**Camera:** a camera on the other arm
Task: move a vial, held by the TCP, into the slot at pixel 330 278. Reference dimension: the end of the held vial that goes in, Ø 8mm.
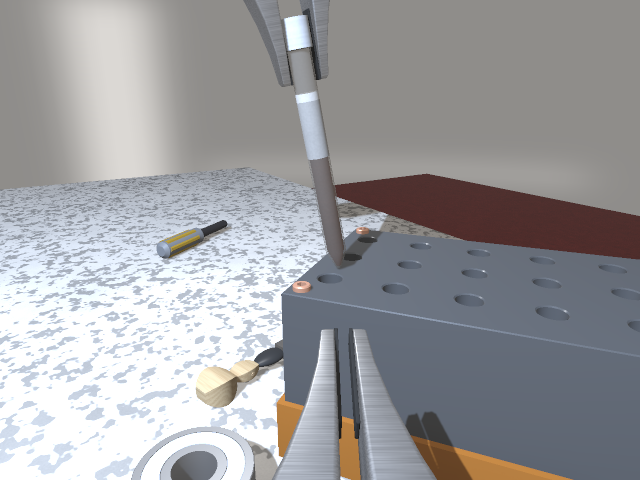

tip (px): [339, 266]
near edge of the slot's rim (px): [330, 283]
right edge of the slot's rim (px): [342, 278]
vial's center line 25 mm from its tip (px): [328, 208]
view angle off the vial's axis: 65°
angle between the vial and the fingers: 0°
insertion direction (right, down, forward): [0.00, 0.95, 0.31]
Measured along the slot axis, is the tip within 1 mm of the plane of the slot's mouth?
yes
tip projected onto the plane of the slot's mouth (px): [339, 269]
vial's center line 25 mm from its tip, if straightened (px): [339, 206]
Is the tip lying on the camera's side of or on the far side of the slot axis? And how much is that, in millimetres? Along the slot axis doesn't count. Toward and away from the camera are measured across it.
9.3 mm to the far side
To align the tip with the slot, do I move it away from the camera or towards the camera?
towards
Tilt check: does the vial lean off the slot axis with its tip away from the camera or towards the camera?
away
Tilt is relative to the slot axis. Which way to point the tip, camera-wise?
Toward the camera.
